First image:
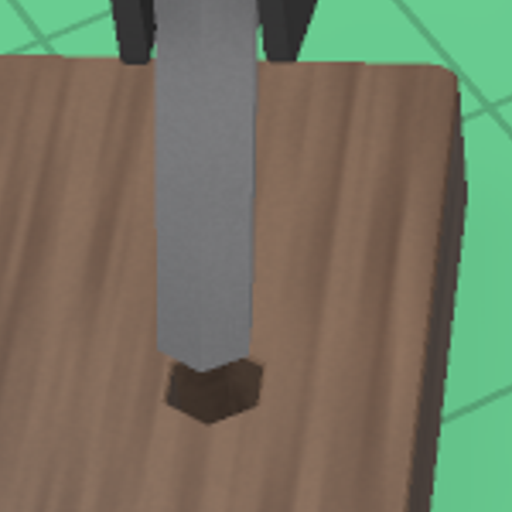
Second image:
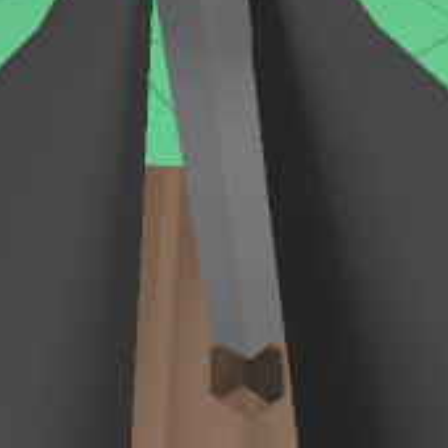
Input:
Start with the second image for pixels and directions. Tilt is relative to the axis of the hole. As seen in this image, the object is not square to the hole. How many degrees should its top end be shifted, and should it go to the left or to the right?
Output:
6 degrees, to the right

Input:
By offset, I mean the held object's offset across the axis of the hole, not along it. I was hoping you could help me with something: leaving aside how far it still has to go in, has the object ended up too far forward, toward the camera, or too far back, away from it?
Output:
back

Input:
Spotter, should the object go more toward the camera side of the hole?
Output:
Yes
